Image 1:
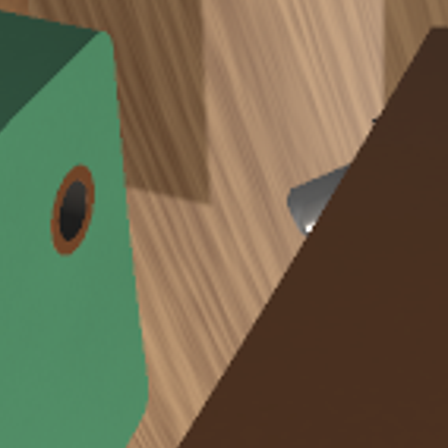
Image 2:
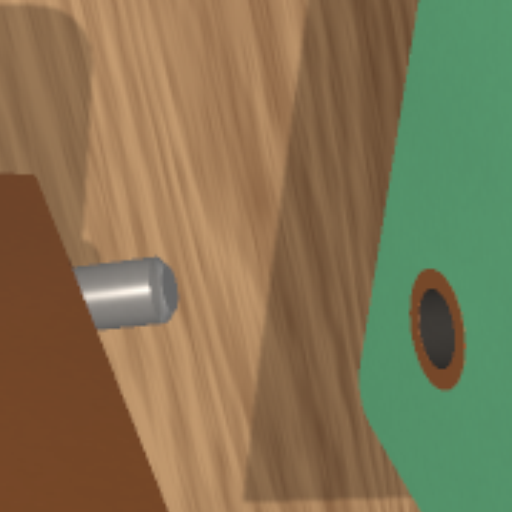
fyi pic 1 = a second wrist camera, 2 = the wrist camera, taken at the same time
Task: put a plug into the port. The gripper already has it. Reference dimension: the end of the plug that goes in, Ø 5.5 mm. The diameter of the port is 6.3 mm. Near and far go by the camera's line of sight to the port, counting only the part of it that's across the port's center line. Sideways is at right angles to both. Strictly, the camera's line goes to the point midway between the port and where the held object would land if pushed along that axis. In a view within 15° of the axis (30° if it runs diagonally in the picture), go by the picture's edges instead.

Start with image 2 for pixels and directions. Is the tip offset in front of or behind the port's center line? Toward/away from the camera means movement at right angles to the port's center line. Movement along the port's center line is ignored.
behind
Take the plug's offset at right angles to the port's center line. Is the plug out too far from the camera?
Yes
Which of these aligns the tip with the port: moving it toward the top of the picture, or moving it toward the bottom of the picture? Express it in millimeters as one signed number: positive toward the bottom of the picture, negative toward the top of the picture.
+3.4
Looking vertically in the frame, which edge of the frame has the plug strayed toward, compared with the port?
The top edge
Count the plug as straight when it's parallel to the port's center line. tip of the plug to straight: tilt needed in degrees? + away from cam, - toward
+34°
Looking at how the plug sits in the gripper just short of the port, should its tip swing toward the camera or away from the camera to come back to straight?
Its tip should swing 34° away from the camera.
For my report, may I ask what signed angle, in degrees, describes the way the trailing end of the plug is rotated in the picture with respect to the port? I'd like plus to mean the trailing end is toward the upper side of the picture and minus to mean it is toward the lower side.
-5°
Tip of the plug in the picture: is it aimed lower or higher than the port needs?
higher
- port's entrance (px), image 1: (73, 210)
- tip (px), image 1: (294, 217)
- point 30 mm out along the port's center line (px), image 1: (370, 274)
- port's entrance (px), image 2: (436, 328)
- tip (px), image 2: (170, 288)
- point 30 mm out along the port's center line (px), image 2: (77, 332)
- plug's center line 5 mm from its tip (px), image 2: (116, 294)
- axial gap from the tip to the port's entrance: 21.0 mm
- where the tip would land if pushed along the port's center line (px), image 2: (403, 287)
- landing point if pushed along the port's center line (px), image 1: (99, 175)
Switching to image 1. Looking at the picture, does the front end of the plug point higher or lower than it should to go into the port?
lower
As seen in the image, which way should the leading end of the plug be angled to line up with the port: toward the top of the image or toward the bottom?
top
